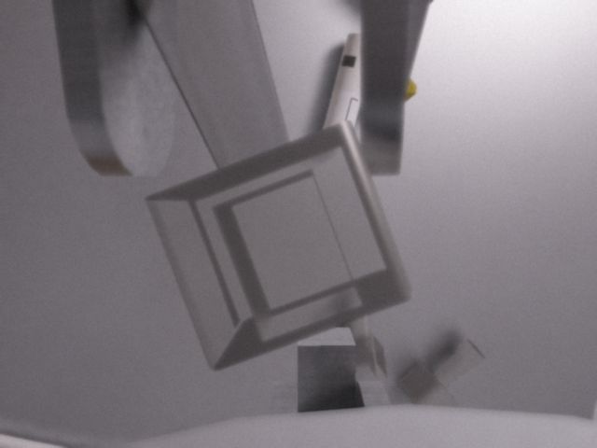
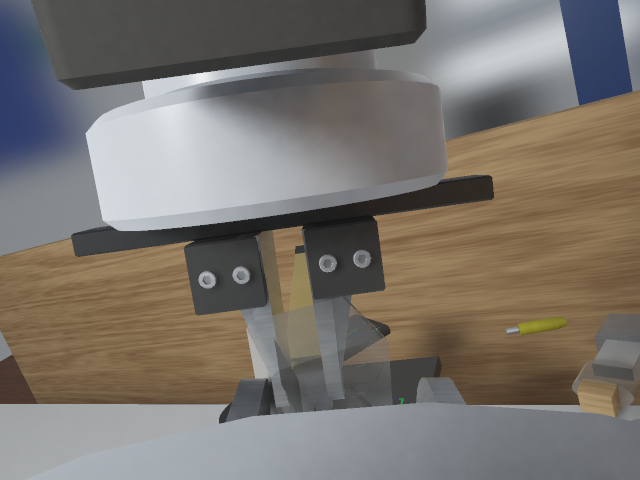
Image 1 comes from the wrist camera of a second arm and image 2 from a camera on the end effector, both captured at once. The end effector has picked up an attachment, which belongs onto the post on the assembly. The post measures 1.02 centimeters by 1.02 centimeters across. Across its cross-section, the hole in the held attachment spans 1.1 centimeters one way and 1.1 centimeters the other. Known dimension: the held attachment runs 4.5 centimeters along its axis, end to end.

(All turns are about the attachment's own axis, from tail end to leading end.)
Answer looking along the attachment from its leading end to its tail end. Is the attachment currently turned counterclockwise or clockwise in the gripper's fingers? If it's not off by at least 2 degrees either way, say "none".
Clockwise
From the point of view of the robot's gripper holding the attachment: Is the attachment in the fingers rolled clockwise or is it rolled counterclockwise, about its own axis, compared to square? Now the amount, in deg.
6 degrees counterclockwise
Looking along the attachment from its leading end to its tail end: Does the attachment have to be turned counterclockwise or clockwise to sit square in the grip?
Counterclockwise
